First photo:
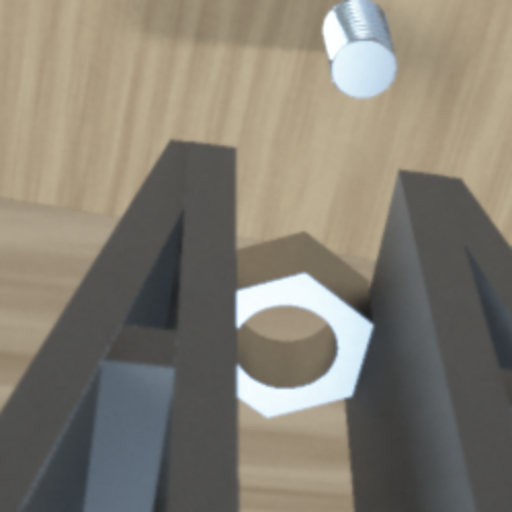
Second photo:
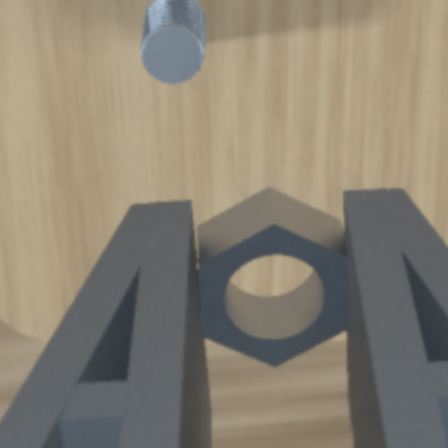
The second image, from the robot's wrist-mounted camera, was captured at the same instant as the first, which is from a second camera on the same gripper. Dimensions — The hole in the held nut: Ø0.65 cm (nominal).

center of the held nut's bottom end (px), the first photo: (286, 300)
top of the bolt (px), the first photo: (363, 69)
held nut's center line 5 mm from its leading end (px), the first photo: (285, 346)
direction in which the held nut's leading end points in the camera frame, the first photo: [0.00, -0.52, 0.85]
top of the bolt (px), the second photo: (172, 56)
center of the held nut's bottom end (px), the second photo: (269, 256)
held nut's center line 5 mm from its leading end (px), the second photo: (274, 297)
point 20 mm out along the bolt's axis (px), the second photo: (163, 157)
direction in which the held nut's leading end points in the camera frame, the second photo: [-0.08, -0.53, 0.85]
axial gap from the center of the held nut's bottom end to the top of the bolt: 36.0 mm
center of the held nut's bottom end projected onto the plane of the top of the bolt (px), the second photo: (257, 48)
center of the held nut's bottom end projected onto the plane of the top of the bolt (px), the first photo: (274, 60)
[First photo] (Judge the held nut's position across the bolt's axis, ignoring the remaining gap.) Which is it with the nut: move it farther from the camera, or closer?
Move it farther from the camera, 1.9 mm.
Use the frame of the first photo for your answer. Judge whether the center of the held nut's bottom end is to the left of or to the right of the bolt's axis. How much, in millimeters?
left, 7.6 mm
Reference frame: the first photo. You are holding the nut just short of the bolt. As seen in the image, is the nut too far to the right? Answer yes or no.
No
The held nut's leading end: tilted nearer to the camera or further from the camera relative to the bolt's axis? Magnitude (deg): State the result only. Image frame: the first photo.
further, 1°
